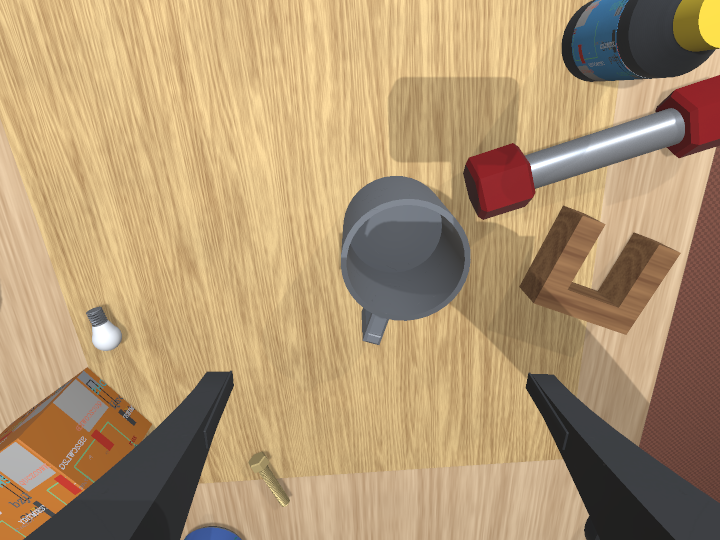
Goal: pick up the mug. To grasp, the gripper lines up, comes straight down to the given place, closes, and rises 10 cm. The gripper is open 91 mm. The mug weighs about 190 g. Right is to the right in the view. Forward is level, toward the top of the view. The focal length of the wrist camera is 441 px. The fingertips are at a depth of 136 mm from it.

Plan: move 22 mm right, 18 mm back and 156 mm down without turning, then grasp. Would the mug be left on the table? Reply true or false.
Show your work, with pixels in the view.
Open fingertips: [330, 257] and [468, 259]
Their height above the table: 53 mm
Way in: clear.
The fingers overlap it by 24 mm from their tips.
Width at the pads: 76 mm
Once gripped, the pads press on it head-on.
Weight: about 190 g
Center of mass: [395, 248], 1 mm horizontally from the middle of where it's gripped
The pads can hold that.
Answer: false

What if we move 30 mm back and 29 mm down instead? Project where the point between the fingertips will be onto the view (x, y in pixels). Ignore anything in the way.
[375, 399]

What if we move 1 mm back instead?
[381, 381]

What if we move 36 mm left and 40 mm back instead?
[274, 477]

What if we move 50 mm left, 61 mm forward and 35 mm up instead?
[123, 217]

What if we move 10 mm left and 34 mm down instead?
[350, 325]

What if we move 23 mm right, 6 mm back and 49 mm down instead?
[427, 319]

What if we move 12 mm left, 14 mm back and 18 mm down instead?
[343, 381]
